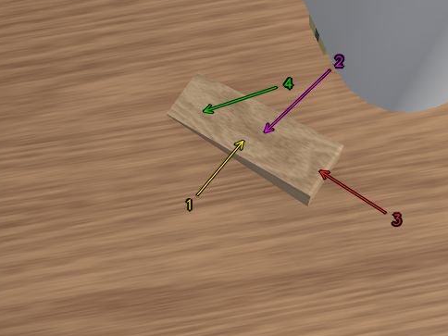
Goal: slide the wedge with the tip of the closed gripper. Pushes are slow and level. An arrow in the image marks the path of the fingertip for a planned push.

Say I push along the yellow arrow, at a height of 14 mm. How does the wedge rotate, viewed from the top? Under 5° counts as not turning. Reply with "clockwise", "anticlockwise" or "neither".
clockwise
